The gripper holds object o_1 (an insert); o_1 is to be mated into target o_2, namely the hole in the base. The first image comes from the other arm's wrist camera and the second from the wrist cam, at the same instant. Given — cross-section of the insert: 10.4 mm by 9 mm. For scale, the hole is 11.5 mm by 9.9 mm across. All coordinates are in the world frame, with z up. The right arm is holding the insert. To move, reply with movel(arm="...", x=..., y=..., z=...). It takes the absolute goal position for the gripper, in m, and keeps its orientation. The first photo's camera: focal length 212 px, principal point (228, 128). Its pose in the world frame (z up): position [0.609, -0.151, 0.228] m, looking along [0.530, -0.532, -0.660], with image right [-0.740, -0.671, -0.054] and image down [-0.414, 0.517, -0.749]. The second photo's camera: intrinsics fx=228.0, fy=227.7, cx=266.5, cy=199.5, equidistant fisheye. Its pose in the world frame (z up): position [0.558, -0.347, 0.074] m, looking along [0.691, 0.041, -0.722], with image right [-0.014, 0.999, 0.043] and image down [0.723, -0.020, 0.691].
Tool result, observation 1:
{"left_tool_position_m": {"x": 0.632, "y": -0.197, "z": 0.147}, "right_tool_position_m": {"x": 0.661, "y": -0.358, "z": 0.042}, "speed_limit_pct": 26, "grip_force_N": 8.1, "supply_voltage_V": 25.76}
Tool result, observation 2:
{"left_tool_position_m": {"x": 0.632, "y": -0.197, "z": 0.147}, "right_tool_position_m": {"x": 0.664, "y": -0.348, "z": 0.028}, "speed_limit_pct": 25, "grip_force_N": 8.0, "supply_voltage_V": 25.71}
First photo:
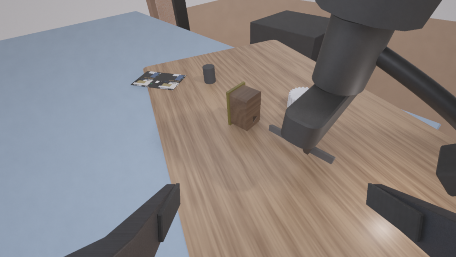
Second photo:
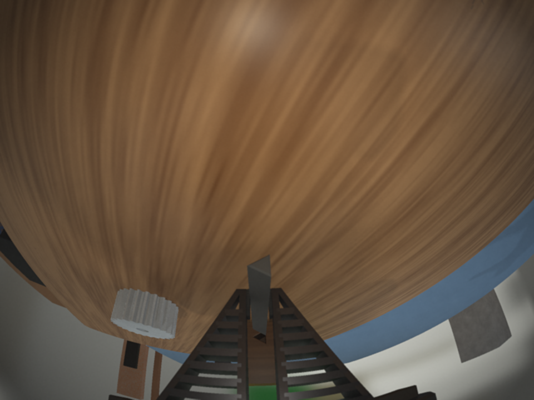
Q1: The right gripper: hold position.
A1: movel(arm="right", x=0.664, y=-0.348, z=0.028)

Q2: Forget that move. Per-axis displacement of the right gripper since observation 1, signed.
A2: {"x": 0.003, "y": 0.010, "z": -0.014}

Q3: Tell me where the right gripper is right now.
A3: {"x": 0.664, "y": -0.348, "z": 0.028}
